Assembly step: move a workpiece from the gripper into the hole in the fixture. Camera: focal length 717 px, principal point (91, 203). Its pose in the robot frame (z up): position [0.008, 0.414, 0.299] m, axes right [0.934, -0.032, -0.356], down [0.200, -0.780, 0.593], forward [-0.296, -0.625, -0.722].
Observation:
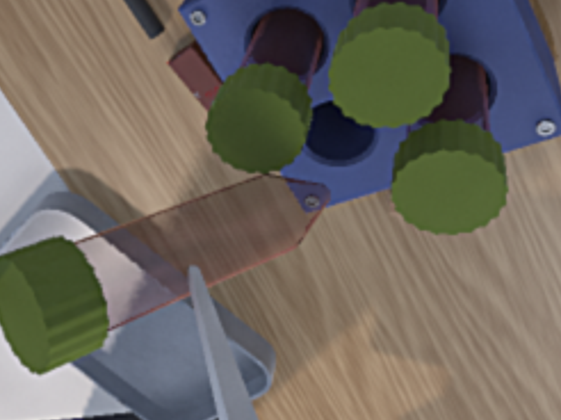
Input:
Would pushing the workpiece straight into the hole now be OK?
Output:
Not yet. Tilt the workpiece's tail end 35.3° right and 8.1° farther from the camera, pivoting on its tip. Shift the workpiece 12 mm farther from the camera. Then guide it straight in.

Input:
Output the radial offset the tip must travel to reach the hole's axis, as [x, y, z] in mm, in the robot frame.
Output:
[0.3, -11.9, 0.0]

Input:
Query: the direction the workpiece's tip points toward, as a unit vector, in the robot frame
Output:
[0.58, -0.11, -0.81]

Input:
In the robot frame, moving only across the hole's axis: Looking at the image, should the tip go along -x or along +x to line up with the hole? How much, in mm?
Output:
0 mm
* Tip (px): (323, 193)
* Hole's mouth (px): (336, 133)
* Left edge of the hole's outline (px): (300, 127)
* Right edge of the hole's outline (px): (373, 139)
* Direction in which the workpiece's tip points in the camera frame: [0.83, -0.28, 0.48]
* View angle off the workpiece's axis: 44.1°
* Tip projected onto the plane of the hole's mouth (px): (342, 103)
